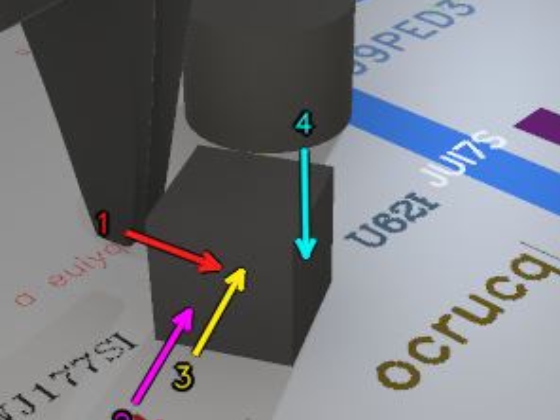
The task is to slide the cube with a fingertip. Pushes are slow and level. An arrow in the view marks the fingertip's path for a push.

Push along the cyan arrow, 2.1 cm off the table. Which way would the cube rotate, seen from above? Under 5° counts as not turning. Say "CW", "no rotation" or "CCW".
CW
